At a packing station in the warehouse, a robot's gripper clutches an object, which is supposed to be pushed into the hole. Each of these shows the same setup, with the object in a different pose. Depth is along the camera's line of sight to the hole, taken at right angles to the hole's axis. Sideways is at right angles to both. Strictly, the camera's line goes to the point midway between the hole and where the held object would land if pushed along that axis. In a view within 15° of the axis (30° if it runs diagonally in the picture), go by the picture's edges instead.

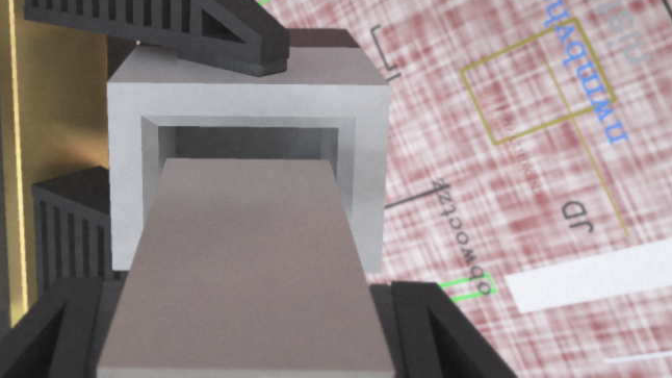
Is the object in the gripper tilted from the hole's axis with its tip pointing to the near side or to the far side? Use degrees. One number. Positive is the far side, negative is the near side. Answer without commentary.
0.0
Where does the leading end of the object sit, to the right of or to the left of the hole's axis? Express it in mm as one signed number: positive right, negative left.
0.0
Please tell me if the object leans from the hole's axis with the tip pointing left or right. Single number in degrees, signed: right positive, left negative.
0.0
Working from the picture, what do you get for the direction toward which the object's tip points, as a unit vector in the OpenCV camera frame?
[0.01, -0.22, 0.98]

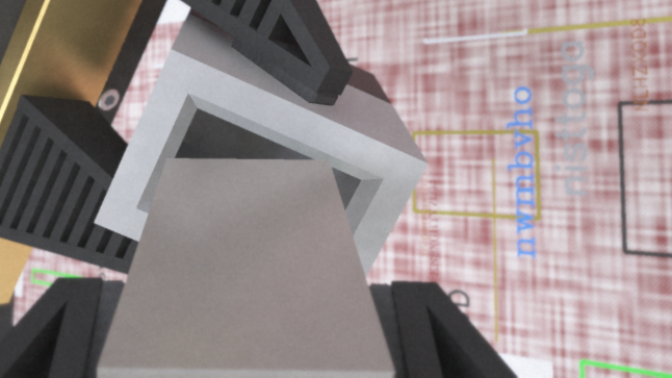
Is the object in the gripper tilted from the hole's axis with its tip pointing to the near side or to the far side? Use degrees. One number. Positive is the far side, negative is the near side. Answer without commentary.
1.9
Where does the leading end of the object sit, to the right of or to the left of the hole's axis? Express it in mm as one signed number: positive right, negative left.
-1.5
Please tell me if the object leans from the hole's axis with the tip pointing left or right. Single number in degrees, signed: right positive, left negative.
-0.2
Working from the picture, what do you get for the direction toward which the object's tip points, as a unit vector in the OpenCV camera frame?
[0.01, -0.22, 0.98]

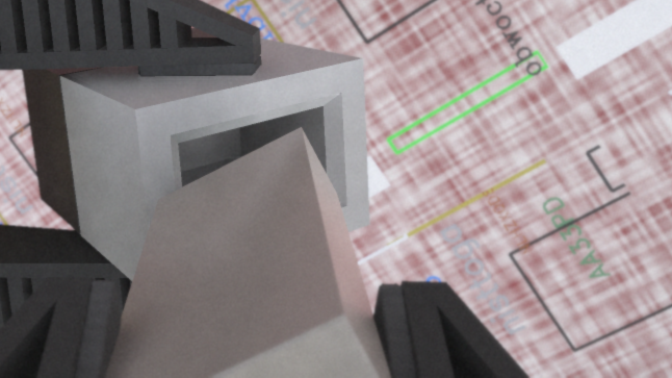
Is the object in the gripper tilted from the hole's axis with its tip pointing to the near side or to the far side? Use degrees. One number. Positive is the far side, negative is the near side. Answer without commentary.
28.0
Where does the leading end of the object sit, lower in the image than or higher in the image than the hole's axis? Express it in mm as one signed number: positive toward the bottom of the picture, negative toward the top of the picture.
3.7
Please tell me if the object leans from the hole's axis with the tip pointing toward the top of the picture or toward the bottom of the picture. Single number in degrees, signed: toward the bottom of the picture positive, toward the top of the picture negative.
-18.0
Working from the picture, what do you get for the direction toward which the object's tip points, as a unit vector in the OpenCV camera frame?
[0.01, -0.22, 0.98]

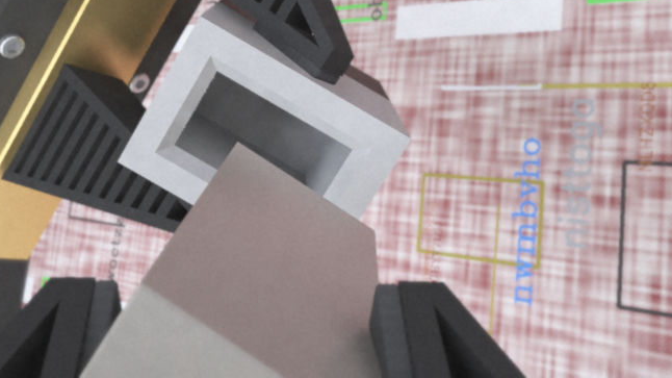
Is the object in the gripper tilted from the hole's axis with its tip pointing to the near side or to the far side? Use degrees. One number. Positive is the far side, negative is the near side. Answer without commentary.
2.1
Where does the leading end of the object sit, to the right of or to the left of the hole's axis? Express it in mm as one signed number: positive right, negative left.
4.2
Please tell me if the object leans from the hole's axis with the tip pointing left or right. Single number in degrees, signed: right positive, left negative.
4.2
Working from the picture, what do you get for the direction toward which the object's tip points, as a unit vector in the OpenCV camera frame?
[0.14, -0.13, 0.98]

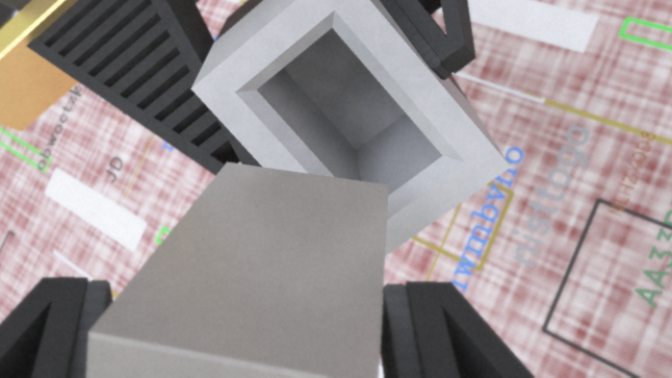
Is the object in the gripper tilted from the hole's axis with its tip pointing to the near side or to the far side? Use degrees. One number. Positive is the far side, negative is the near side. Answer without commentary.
7.2
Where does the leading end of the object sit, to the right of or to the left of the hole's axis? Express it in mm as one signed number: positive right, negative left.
-6.9
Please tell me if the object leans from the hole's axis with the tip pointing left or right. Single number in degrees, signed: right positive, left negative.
6.1
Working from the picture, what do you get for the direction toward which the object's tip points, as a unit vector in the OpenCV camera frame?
[0.20, -0.16, 0.97]

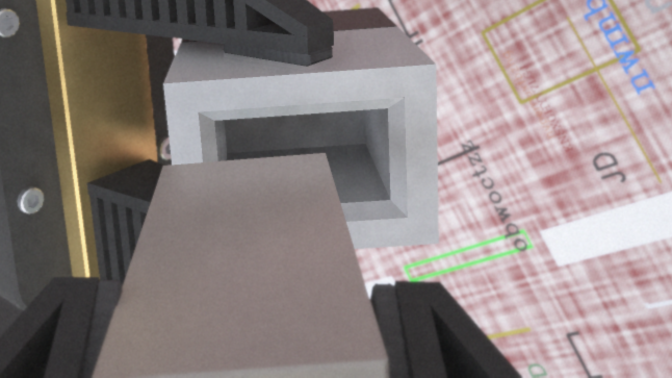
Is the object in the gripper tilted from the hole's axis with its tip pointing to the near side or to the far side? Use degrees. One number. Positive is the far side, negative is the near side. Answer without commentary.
1.9
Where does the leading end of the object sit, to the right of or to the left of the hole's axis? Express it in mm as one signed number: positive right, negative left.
-8.0
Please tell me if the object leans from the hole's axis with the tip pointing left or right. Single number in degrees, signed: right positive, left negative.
0.0
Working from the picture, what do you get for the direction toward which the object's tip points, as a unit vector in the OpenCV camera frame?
[0.01, -0.22, 0.98]

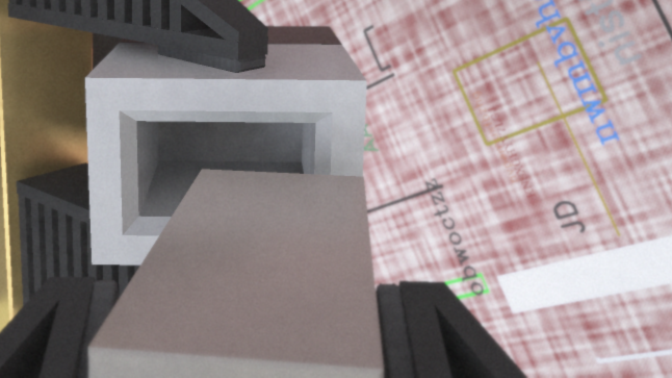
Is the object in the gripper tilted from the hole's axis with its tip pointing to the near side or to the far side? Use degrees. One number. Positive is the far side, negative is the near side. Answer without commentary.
3.0
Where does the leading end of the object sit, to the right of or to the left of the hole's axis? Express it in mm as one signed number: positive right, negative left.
7.3
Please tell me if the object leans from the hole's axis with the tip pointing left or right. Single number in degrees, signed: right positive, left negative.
6.5
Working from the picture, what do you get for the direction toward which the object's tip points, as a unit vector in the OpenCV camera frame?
[0.13, -0.16, 0.98]
